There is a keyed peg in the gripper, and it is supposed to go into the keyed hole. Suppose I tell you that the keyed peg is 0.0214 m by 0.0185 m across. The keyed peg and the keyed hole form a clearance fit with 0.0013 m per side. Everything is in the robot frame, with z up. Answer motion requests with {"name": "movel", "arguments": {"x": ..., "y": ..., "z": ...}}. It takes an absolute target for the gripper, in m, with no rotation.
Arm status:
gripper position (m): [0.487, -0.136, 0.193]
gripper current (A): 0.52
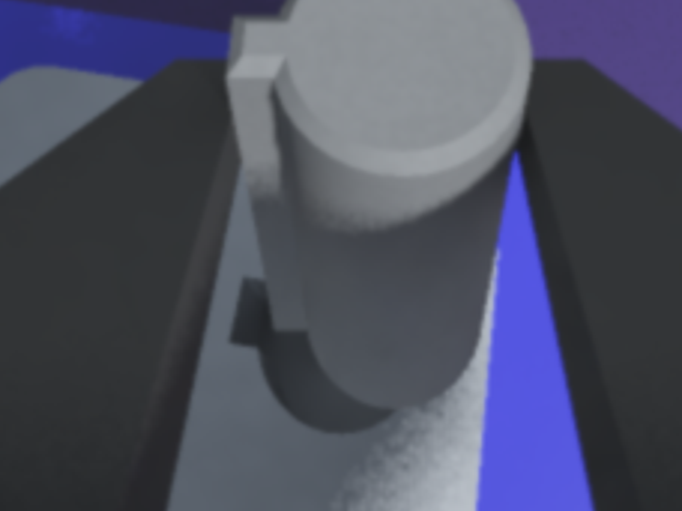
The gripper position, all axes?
[0.487, -0.136, 0.193]
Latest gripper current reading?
0.52 A
